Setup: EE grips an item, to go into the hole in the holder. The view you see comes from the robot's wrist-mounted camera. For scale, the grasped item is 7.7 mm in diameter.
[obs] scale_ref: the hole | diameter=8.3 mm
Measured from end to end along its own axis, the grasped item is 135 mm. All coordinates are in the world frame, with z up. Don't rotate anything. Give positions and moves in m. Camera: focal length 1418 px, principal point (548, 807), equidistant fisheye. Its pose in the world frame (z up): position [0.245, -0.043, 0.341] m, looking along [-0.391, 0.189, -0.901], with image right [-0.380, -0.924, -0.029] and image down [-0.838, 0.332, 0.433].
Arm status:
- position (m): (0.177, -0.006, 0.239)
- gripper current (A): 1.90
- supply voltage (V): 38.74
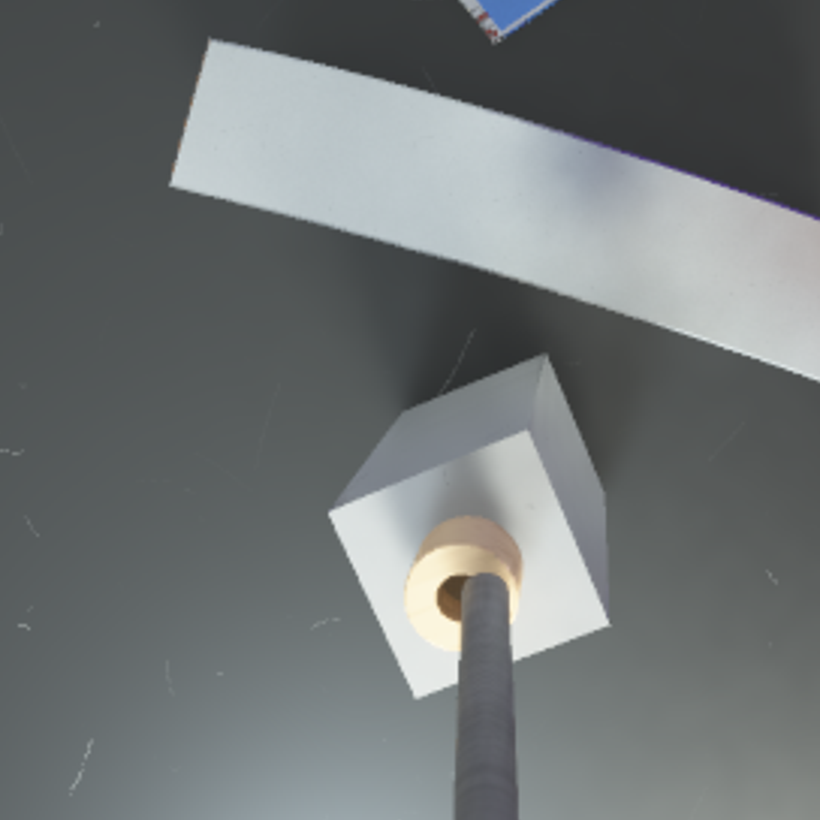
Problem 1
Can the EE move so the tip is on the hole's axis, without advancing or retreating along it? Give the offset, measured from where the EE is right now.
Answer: (0.001, 0.004, 0.000)
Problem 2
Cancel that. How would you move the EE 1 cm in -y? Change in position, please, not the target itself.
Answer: (0.000, -0.010, 0.000)
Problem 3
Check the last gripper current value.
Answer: 1.90 A
